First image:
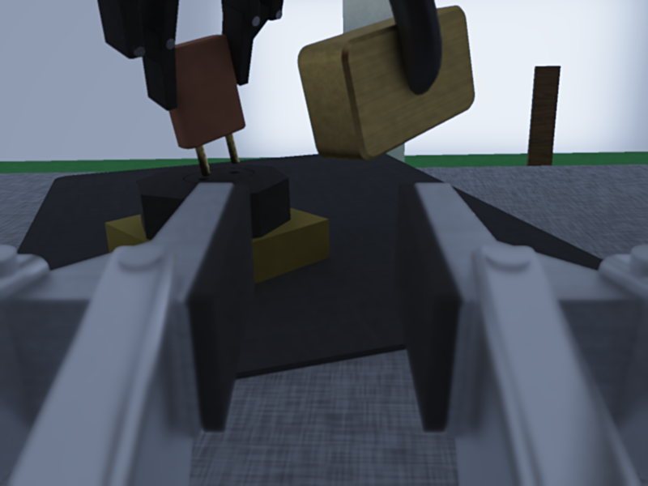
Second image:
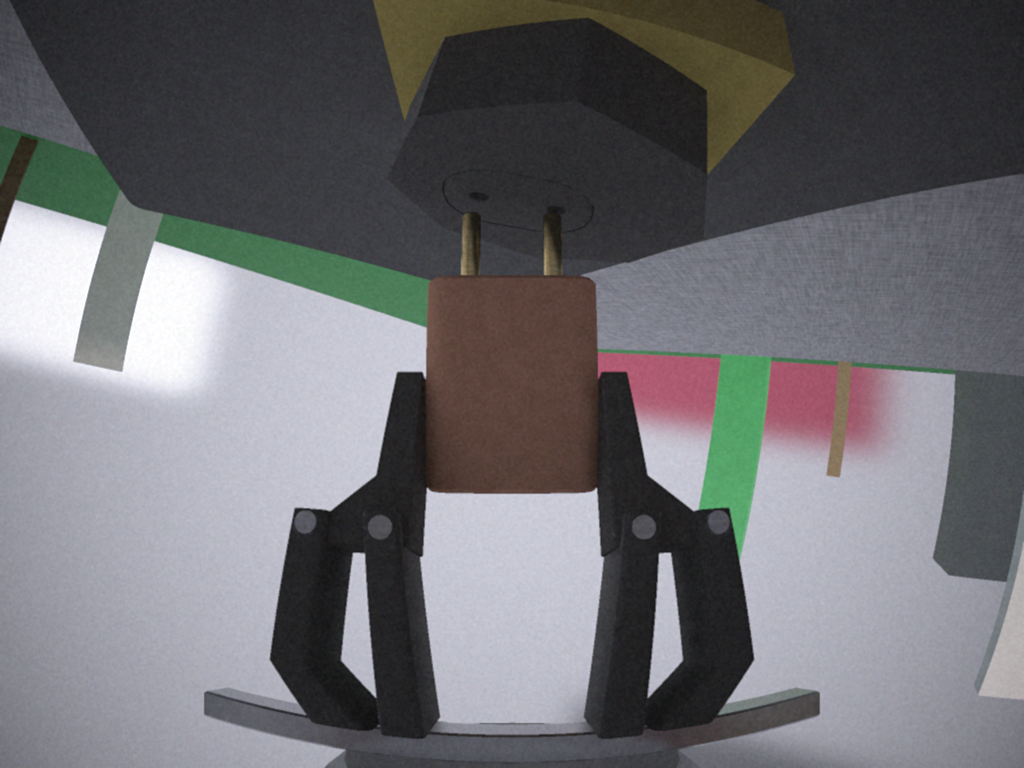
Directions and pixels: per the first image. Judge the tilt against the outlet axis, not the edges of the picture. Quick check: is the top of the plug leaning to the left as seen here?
Yes.
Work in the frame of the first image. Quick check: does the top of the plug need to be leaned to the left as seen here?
No.
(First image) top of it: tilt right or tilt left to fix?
right
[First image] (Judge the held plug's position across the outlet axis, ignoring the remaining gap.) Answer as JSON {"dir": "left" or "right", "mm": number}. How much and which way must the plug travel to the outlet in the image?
{"dir": "left", "mm": 1.2}
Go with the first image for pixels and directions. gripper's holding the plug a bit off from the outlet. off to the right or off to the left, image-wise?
to the right
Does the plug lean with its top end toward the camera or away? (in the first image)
toward
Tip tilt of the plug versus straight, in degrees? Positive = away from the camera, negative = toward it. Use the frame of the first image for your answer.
+5°
